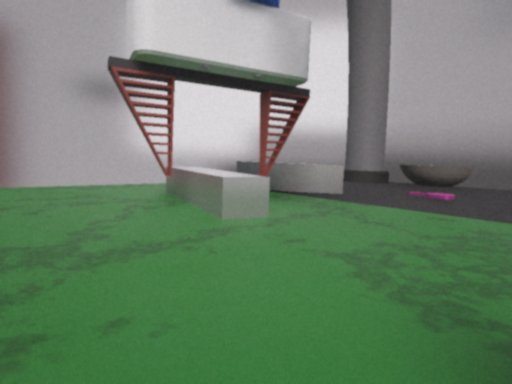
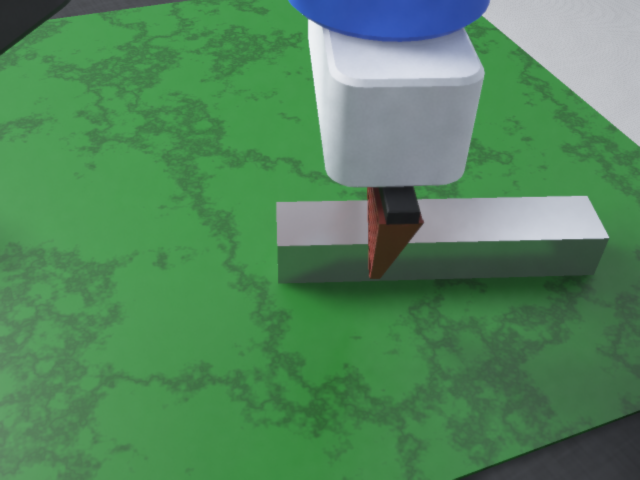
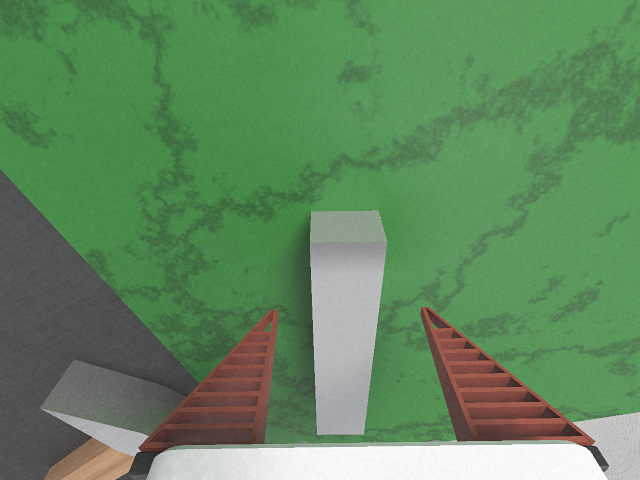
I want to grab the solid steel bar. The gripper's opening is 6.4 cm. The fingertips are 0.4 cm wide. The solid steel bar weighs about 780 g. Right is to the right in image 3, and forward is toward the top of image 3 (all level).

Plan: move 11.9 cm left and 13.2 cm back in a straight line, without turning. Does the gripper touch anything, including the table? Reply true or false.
true
